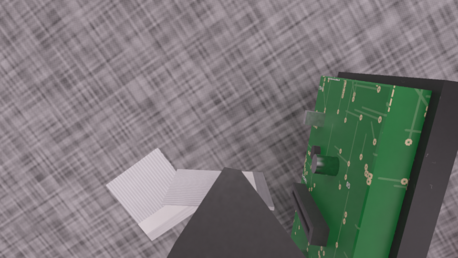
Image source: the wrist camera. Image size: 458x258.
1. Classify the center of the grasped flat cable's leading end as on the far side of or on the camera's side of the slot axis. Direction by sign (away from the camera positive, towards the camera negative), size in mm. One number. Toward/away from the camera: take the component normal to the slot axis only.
0
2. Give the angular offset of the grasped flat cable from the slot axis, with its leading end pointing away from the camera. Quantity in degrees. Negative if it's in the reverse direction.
0
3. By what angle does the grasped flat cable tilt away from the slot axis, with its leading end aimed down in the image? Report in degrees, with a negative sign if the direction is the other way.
-5
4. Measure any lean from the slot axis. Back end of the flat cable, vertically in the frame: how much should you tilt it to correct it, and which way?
5°, up
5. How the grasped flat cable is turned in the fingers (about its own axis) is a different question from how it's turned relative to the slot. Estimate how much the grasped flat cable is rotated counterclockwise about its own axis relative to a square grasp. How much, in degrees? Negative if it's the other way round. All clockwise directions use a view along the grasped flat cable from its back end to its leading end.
0
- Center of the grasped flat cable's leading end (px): (267, 188)
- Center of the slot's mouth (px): (299, 208)
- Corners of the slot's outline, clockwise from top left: (292, 188), (309, 229), (308, 234), (291, 192)
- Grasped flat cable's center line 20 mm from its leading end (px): (208, 186)
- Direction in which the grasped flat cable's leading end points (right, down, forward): [1.00, 0.05, 0.02]
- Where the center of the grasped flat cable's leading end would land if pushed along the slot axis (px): (300, 193)
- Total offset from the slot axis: 5 mm
